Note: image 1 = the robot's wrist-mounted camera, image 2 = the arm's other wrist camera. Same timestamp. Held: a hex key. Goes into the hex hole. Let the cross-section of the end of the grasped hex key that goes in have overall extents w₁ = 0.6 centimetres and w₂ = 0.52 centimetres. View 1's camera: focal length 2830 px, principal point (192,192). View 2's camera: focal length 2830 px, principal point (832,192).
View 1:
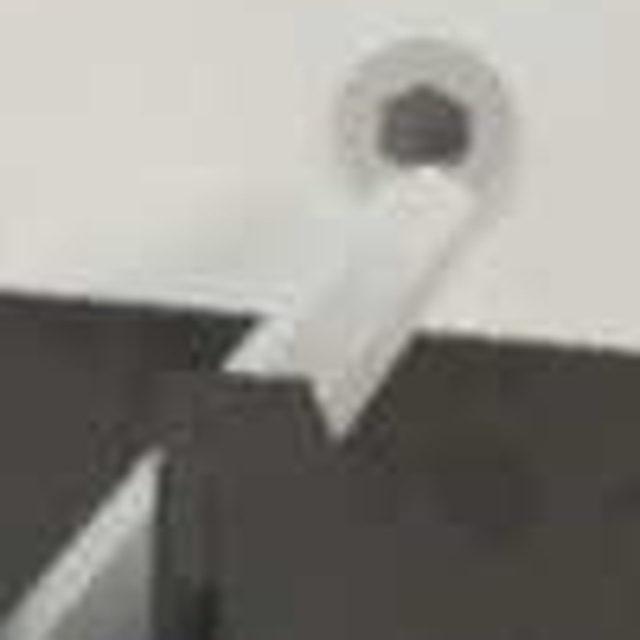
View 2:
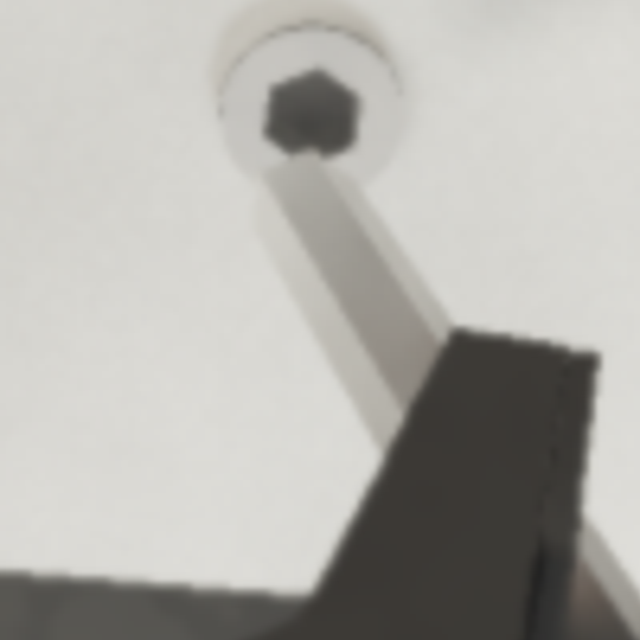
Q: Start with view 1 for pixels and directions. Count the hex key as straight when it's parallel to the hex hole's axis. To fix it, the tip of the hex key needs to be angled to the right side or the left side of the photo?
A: It needs to be angled to the left side.

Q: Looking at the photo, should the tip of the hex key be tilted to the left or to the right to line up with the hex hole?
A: To the left.

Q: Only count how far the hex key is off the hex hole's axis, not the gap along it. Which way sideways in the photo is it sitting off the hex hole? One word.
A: right
